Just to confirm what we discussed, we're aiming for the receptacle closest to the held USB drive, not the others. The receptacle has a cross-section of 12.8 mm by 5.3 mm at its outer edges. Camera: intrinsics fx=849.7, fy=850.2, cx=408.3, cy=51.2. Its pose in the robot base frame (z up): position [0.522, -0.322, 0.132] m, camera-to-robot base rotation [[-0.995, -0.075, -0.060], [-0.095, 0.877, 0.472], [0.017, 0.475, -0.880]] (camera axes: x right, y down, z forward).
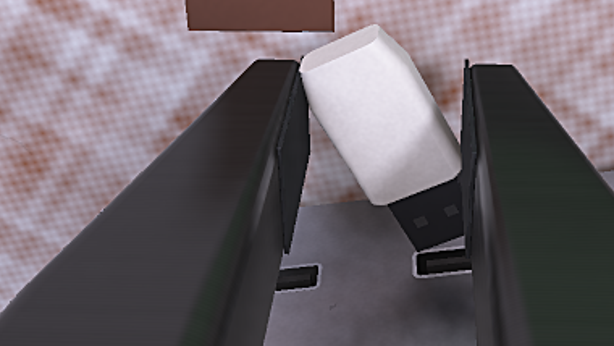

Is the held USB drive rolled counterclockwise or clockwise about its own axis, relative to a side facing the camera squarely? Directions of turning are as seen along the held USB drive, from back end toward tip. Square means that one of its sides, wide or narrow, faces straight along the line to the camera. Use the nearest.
clockwise

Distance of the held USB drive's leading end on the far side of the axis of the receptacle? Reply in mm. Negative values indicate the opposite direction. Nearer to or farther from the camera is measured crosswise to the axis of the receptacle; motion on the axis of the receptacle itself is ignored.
0.1

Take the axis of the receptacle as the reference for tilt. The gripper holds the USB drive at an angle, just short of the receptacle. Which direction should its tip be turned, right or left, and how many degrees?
Left, 19 degrees

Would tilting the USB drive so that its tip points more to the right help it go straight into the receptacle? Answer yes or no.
no

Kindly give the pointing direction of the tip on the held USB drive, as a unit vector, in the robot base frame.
[-0.53, 0.85, 0.01]

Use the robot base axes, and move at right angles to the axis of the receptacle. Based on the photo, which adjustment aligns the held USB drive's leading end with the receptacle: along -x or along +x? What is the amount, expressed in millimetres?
0.0 mm

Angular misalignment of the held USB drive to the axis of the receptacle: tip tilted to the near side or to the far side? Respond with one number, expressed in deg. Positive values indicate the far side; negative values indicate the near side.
-1

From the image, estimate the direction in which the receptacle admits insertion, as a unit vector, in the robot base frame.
[-0.22, 0.97, 0.00]

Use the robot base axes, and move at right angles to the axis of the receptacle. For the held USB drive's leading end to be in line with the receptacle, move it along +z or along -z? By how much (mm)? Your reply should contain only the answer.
+z, 0.1 mm
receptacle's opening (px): [454, 260]
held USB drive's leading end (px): [451, 231]
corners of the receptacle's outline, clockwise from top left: [416, 253], [491, 245], [495, 267], [416, 276]
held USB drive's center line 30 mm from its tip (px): [363, 89]
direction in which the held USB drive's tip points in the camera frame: [0.45, 0.79, 0.42]
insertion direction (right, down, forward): [0.13, 0.87, 0.47]
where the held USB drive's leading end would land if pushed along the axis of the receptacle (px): [455, 259]
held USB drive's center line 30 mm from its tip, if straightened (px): [428, 72]
